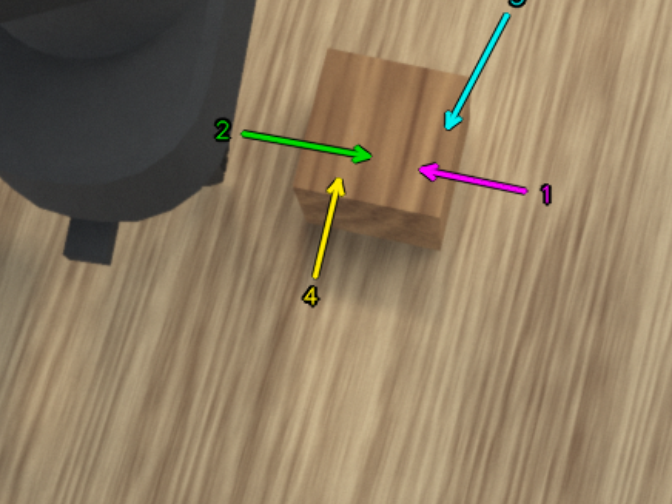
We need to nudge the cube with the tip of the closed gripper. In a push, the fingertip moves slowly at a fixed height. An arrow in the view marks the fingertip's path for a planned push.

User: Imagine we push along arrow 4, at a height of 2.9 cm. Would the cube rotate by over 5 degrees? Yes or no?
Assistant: Yes
